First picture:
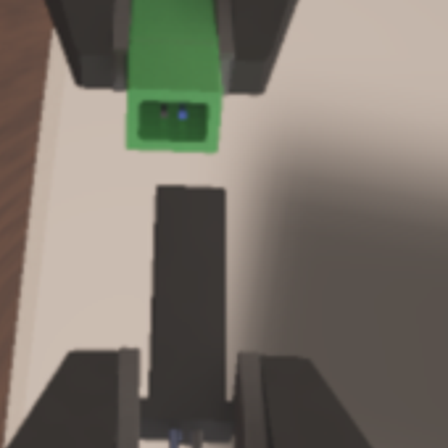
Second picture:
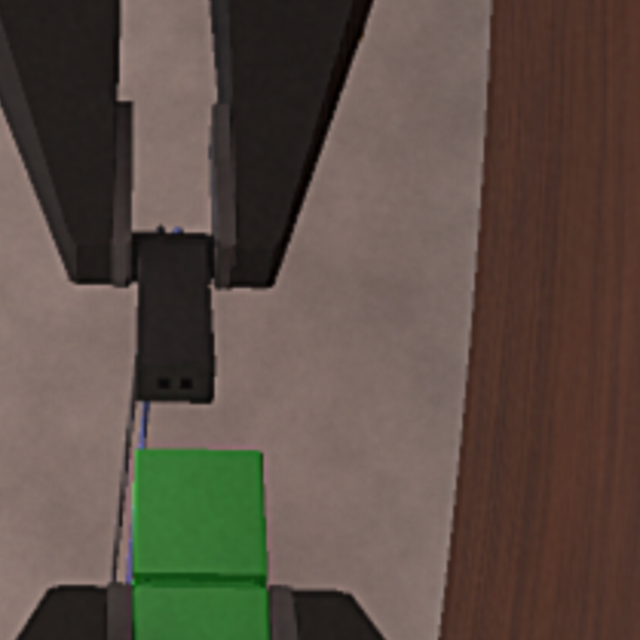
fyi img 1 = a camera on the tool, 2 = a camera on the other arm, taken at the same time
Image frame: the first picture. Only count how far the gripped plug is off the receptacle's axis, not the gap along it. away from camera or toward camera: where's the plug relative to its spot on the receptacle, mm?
away from camera, 2 mm

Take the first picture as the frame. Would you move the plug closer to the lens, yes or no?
Yes

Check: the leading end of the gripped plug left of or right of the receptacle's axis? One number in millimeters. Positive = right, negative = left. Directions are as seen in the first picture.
+1

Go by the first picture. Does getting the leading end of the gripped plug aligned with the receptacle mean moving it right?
no

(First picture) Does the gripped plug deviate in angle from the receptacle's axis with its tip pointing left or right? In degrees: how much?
2° right

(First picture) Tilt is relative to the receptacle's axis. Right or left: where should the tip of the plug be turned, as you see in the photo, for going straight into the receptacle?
left

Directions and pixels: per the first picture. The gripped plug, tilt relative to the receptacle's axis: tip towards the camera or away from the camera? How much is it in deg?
20° towards
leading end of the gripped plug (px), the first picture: (189, 196)
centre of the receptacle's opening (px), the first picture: (173, 121)
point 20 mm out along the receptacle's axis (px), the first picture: (175, 230)
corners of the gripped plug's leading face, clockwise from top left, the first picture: (155, 181), (226, 185), (222, 211), (153, 208)
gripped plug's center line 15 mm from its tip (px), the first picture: (187, 327)
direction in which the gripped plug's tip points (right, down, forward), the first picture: [0.04, -0.90, 0.43]
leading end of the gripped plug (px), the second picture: (174, 383)
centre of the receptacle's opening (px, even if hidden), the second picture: (196, 475)
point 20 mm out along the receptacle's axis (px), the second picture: (193, 291)
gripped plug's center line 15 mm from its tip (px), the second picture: (173, 301)
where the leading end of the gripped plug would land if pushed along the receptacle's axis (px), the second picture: (175, 489)
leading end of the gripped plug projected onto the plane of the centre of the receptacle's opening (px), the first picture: (187, 139)
